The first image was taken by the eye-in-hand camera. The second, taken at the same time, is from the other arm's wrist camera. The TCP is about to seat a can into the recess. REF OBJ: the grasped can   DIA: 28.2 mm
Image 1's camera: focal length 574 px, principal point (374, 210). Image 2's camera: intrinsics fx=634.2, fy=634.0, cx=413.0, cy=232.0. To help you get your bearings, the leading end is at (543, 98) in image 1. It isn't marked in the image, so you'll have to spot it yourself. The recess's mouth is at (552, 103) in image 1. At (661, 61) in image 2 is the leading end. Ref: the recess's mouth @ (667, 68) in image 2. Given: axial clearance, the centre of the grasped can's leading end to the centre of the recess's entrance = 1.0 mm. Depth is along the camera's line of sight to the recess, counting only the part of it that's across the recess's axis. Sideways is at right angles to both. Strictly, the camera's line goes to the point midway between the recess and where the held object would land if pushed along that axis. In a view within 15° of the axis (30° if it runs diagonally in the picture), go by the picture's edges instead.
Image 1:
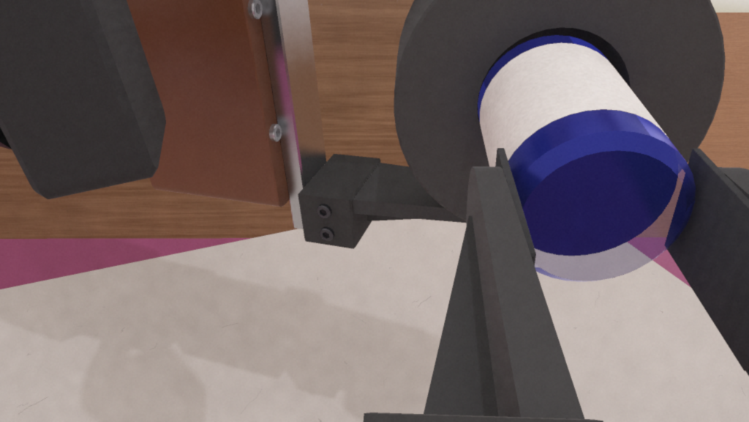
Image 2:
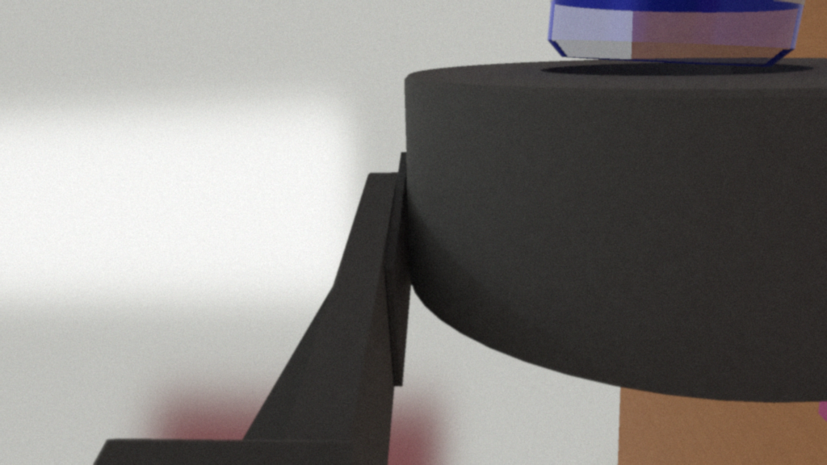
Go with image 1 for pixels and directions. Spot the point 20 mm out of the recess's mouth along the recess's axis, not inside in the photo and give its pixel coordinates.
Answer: (574, 143)
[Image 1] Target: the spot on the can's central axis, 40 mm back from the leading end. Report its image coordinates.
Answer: (594, 207)
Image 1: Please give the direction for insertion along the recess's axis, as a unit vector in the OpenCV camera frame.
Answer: [0.06, -0.53, 0.85]
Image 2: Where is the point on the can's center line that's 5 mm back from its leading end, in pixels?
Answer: (667, 18)
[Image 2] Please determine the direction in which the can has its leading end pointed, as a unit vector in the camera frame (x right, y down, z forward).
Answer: [-0.04, 0.96, 0.28]
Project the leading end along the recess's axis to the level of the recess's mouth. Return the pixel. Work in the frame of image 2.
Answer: (660, 69)
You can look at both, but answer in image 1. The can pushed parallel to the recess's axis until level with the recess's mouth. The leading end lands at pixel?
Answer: (543, 96)
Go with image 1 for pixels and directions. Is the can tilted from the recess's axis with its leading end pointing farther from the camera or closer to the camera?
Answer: closer
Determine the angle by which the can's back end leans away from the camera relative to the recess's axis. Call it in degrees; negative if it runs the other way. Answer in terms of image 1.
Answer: +4
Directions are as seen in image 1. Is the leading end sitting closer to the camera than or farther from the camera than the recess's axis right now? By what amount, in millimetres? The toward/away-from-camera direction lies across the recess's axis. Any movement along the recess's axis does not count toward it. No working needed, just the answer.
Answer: closer, 2.4 mm
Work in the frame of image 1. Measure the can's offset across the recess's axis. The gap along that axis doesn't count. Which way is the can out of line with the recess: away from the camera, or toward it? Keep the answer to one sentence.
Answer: It is out of line toward the camera.
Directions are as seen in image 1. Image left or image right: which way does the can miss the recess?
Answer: Image left
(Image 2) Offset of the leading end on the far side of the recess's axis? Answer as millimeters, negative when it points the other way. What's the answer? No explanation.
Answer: -2.5
